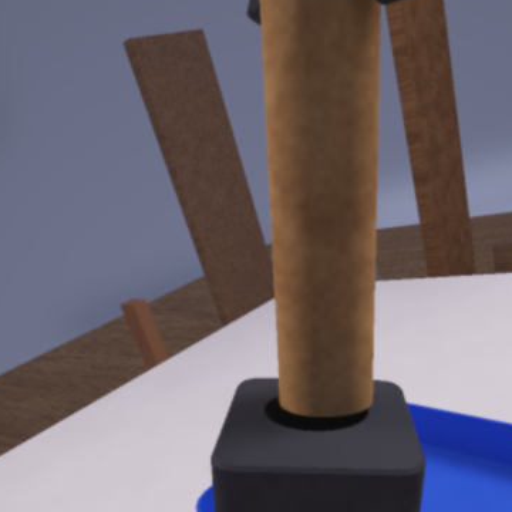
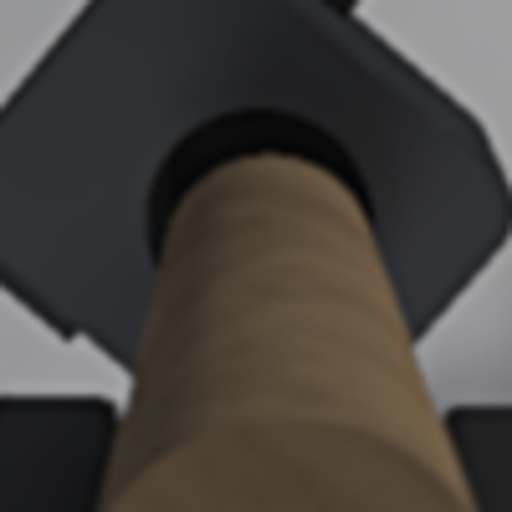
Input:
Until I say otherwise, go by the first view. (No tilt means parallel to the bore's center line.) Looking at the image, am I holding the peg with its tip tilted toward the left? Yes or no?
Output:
No
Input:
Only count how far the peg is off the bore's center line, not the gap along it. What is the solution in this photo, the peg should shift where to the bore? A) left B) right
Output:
A
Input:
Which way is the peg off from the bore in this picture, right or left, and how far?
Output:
Right, 2.3 mm
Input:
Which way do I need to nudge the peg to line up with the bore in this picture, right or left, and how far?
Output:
Left, 2.3 mm
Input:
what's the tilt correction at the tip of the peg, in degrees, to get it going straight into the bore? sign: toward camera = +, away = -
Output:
-3°
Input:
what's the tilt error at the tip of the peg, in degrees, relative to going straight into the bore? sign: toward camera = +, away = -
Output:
+3°
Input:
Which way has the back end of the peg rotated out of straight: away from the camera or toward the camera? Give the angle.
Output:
Away from the camera, 3°
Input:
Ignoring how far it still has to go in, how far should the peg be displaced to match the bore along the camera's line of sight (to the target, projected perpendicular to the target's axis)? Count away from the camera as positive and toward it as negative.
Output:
-3.4 mm
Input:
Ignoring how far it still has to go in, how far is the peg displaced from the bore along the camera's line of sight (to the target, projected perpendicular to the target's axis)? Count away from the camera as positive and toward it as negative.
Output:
+3.4 mm
